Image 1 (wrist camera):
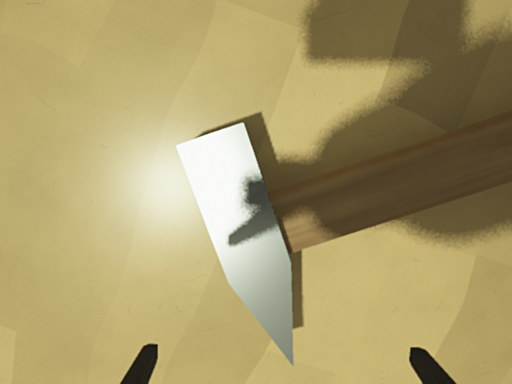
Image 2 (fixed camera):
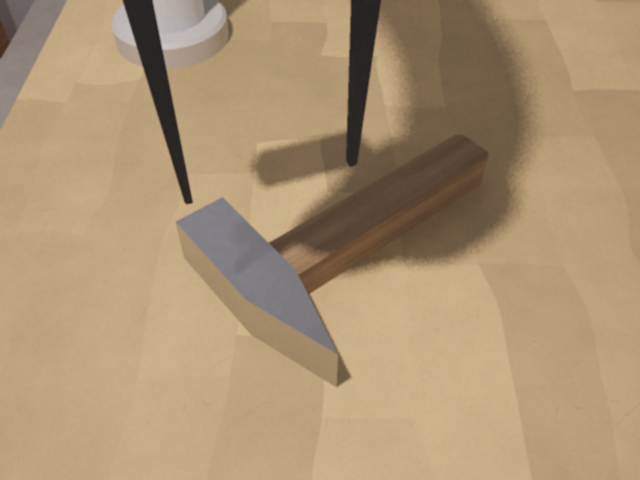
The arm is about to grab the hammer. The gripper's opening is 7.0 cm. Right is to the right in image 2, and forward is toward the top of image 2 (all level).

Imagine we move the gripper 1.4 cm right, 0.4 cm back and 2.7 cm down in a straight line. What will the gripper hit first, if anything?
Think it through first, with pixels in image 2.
Path of the gripper's tip: [272, 181] to [304, 230]
Height above the table: 9.5 cm to 6.8 cm
Nothing is in the way.
Answer: Nothing
